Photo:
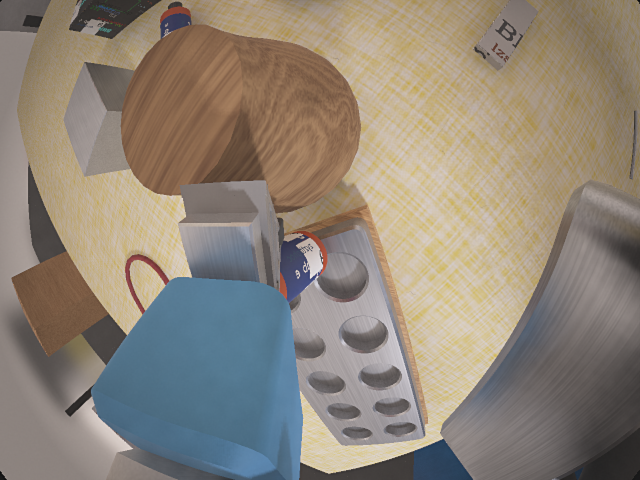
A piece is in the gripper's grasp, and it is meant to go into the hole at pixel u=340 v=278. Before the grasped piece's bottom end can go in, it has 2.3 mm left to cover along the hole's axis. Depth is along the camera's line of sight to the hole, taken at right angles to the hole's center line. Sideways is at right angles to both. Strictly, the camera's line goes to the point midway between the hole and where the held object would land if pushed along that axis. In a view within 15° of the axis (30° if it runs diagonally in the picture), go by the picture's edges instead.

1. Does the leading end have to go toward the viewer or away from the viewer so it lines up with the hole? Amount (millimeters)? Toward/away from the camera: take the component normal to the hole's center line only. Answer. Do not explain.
away, 4.3 mm

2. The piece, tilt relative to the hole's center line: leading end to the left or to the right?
right

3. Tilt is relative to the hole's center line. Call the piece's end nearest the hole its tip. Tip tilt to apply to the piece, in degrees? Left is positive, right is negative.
+11°
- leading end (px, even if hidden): (305, 254)
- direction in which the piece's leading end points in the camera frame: [0.40, -0.23, 0.89]
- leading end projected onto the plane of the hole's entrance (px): (306, 252)
